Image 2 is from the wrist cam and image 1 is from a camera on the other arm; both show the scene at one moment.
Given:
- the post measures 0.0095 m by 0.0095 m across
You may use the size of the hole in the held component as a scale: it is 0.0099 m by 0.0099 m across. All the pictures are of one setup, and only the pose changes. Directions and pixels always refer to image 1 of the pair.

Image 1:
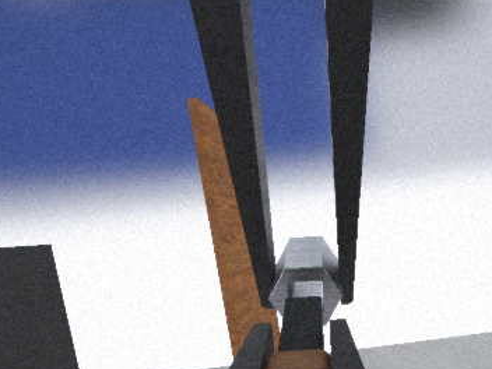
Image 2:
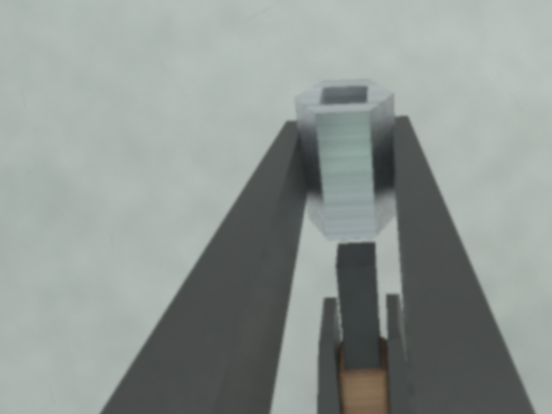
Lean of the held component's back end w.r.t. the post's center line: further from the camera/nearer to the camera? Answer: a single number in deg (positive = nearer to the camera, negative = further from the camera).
0
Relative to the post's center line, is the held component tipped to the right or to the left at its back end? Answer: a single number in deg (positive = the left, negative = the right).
0
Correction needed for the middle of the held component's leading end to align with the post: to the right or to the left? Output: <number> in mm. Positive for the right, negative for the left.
0
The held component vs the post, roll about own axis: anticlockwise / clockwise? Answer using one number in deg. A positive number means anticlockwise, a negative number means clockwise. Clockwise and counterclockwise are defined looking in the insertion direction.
0
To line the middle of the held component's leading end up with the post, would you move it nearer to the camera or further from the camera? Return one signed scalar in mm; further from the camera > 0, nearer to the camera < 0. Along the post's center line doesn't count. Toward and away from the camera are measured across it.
0

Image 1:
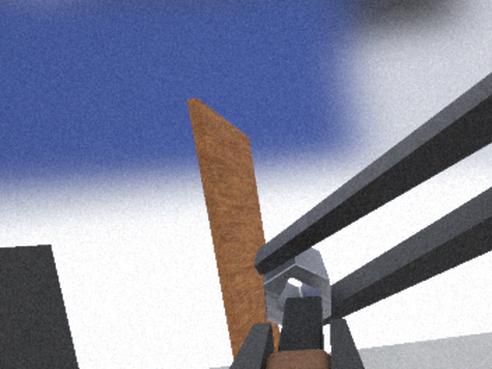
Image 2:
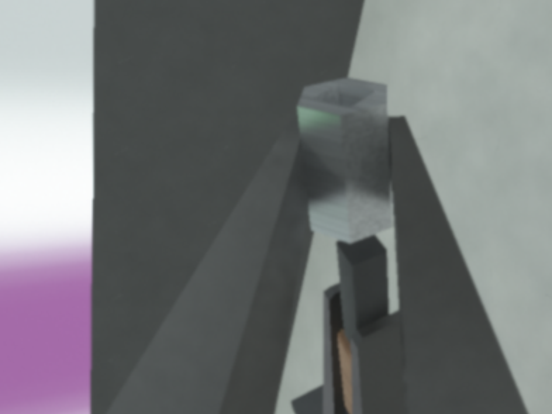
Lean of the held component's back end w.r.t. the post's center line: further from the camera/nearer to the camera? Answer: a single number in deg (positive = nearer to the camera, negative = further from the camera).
-3
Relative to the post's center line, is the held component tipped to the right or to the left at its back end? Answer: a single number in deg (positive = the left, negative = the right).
5
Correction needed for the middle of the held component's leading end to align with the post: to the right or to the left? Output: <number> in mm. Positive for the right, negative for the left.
2
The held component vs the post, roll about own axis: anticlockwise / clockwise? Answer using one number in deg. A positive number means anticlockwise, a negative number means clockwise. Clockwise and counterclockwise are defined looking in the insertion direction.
31
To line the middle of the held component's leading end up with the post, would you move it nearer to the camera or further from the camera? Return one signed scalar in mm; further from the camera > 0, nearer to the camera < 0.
0

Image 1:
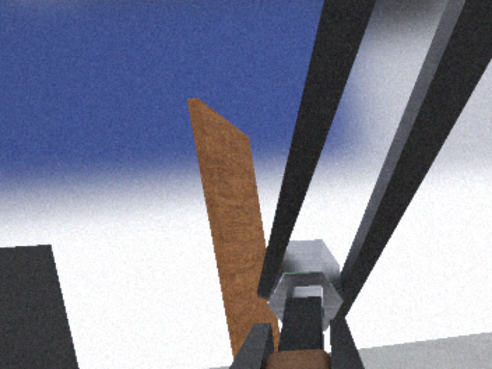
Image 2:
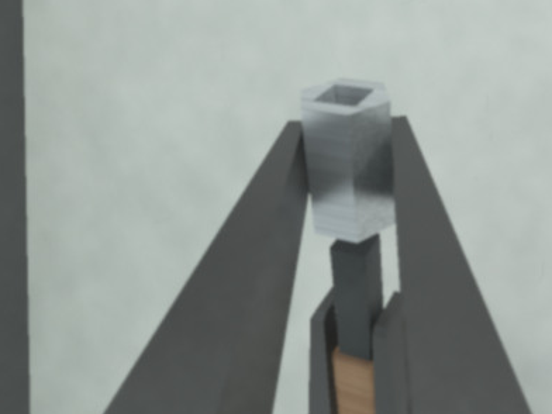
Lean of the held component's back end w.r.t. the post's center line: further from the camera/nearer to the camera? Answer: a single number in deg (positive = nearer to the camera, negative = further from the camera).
0
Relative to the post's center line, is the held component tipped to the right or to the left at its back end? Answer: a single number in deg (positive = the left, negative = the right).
0
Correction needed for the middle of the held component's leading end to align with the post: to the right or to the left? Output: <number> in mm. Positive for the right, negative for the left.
0
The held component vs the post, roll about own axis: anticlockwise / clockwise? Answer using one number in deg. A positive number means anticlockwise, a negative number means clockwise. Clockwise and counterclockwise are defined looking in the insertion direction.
0
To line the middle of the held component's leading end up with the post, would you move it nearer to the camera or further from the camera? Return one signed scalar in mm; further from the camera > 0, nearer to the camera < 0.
0
